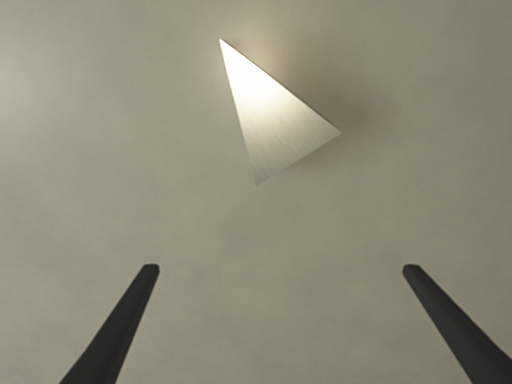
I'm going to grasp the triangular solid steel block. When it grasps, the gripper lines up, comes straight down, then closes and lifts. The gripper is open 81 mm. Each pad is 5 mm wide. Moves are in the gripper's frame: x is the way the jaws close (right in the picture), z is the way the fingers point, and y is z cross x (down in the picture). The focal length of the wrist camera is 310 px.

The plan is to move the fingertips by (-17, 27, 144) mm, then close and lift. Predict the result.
The fingers miss it, and close on air.

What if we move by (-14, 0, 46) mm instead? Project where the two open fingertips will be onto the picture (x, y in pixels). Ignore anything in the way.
(156, 206) and (330, 207)

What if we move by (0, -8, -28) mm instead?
(124, 313) and (459, 313)

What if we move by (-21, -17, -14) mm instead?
(61, 249) and (361, 249)

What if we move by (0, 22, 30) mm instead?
(183, 267) and (363, 267)
